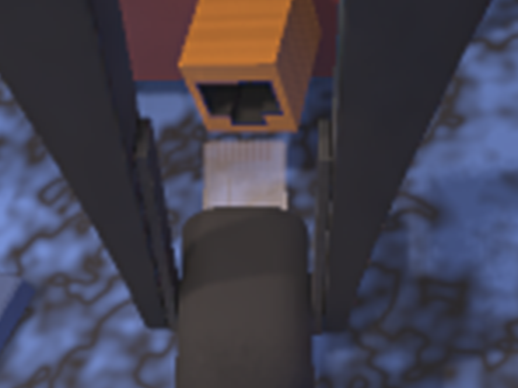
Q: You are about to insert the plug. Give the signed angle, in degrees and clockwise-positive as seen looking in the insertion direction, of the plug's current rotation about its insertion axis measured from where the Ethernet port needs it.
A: +13.5°

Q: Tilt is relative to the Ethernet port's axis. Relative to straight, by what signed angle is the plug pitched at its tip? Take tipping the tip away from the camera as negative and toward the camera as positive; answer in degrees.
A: -8.3°

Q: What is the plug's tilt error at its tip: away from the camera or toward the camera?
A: The tip is off by 8.3° away from the camera.

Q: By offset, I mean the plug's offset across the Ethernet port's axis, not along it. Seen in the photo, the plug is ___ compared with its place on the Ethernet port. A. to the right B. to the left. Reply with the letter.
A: A

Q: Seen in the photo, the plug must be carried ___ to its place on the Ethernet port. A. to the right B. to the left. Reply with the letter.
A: B

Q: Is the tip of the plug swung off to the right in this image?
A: No.

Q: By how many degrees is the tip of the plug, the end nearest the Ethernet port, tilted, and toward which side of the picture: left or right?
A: 10.7° to the left

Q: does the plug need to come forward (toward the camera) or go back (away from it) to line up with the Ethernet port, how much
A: back, 3.8 mm

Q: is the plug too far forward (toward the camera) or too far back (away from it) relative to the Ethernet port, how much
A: too far forward, 3.8 mm

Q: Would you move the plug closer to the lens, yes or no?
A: No
